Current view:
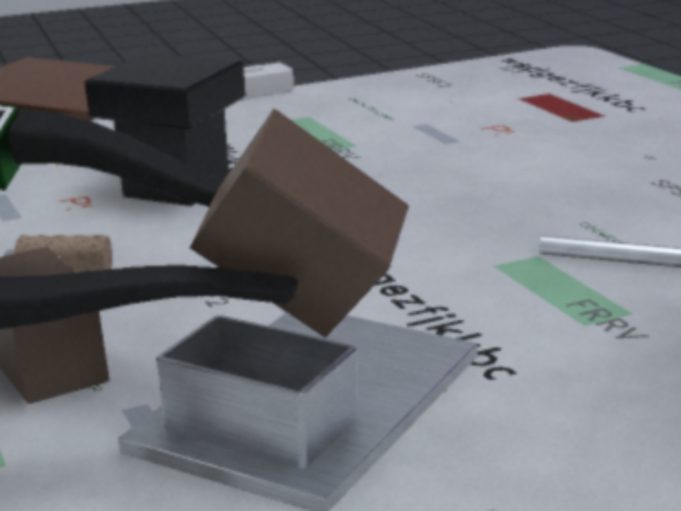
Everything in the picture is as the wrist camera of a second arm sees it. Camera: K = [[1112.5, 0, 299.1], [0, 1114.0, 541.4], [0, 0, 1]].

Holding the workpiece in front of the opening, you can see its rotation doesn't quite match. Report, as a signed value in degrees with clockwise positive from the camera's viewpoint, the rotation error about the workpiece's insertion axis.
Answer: -20 degrees

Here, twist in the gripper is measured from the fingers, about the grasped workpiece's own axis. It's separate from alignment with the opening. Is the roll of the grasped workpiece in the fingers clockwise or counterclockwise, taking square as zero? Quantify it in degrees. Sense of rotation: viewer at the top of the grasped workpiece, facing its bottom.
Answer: Clockwise, 2°

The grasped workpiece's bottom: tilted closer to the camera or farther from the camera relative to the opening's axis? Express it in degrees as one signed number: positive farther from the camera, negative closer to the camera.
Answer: +26

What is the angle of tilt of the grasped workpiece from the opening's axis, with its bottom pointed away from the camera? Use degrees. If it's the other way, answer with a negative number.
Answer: +26

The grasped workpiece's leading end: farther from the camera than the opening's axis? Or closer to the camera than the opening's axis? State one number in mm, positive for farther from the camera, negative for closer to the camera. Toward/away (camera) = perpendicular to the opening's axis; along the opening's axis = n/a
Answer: +7.6

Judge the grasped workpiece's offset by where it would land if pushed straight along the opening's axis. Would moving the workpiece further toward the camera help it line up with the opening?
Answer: Yes

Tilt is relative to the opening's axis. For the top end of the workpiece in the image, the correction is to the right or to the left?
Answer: left

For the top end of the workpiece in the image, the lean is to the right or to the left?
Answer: right

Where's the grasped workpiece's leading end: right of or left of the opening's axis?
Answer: Right

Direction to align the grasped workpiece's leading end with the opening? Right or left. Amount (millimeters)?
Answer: Left, 4.6 mm

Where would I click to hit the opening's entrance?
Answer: x=256, y=351

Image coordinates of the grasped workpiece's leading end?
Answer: x=270, y=264

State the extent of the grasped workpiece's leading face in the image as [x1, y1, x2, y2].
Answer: [191, 192, 343, 336]

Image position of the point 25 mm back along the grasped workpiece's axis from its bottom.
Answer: x=325, y=194

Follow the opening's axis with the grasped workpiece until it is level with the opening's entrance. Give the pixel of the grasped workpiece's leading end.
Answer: x=274, y=336
